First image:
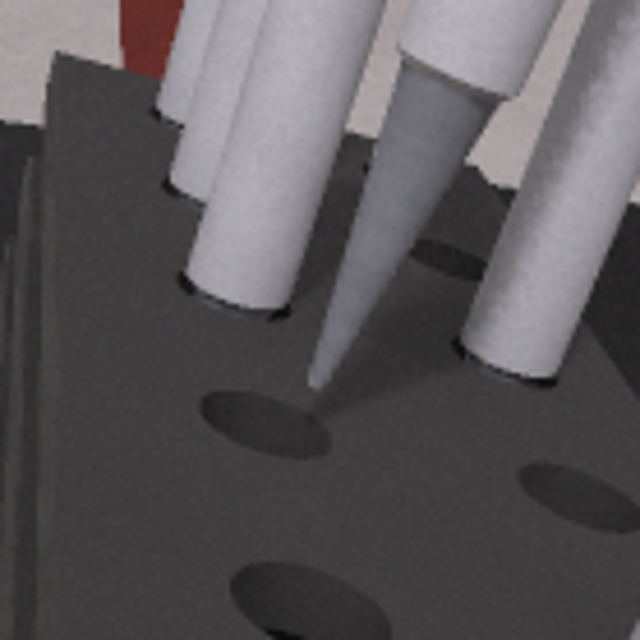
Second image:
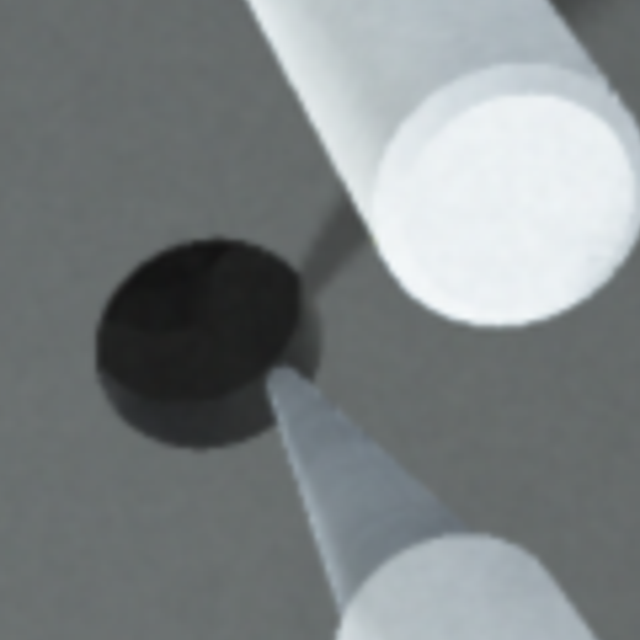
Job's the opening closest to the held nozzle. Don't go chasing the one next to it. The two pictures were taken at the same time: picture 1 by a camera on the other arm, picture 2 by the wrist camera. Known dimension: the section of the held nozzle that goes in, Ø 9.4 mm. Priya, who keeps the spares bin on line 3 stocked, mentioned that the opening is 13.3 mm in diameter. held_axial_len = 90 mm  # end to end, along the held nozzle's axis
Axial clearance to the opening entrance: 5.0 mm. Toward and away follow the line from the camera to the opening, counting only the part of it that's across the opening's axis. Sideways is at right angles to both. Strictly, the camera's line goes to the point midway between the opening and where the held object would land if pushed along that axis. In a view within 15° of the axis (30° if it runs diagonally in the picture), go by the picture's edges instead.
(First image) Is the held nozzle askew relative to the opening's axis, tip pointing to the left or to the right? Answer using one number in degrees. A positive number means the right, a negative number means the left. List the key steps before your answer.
Tip at (316,385)
30 mm back along its center line: (450,83)
If it were straight, that would be at (424,75)
The difference has a component of 27.2 px to the right
At about 11.64 px/mm, that's 27.2 / 11.64 = 2.3 mm
Its back end leans asin(2.3 / 30) = 4° that way, so its tip points to the left
Answer: -4
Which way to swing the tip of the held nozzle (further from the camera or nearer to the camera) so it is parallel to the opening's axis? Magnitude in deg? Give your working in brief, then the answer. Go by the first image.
If it were straight, the held nozzle would be seen about 69° from end-on
It's seen about 70° from end-on
Its back end leans 70 - 69 = 1° further from the camera, so its tip points nearer to the camera
Answer: Further, 1°
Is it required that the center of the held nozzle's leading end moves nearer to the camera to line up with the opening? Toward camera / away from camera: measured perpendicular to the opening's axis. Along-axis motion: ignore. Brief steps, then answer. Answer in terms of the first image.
The first image: tip at (316,385), opening at (266,423)
The second image: tip at (282,381), opening at (209,345)
Let g be the gap along the axis, d the offset away from the first image's camera, and s the offset to the right in the first image
s ≈ 3.2 mm
In the first image it looks 4.9 mm out along the axis: 0.92 g + 0.39 d = 4.9
In the second image it looks 3.5 mm out along the axis: 0.44 g - 0.69 d + 0.58 s = 3.5
Solving: g = 5.0 mm, d = 0.8 mm
Answer: Yes
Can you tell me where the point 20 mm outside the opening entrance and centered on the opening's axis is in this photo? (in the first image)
(332,228)
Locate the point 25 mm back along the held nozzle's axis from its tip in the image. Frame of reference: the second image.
(412,581)
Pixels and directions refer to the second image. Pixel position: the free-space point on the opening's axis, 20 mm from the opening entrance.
(272,498)
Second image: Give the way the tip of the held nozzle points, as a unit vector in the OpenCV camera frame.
[-0.18, -0.39, 0.90]
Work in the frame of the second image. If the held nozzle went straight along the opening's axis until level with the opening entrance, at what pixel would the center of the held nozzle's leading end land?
(266,345)
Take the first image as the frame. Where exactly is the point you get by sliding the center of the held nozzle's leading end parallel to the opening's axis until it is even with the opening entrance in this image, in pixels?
(299,431)
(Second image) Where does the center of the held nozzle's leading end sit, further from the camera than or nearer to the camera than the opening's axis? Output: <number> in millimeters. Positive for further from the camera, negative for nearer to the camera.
1.5
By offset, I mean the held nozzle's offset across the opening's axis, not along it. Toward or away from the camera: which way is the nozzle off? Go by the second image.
Away from the camera
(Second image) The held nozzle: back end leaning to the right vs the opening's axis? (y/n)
Yes
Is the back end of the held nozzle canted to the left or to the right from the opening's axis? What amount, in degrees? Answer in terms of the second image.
Right, 4°
